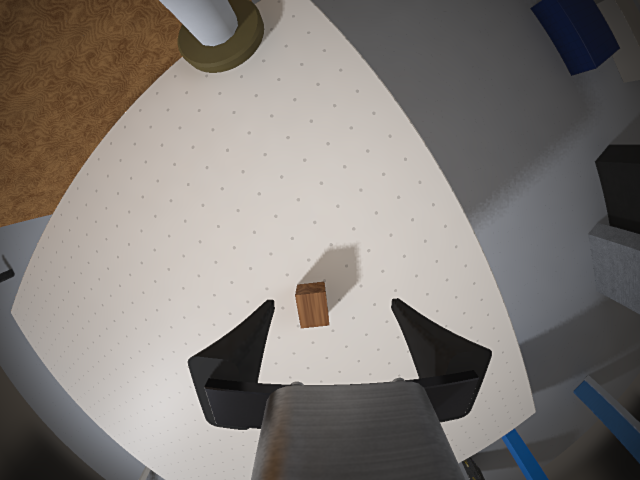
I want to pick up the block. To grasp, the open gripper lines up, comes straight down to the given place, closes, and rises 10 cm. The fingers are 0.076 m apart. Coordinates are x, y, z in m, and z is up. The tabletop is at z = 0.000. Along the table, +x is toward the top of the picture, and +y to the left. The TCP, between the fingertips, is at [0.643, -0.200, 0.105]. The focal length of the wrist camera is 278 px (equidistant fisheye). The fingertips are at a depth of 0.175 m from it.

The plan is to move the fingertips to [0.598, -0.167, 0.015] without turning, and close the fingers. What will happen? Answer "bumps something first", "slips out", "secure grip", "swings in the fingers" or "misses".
secure grip
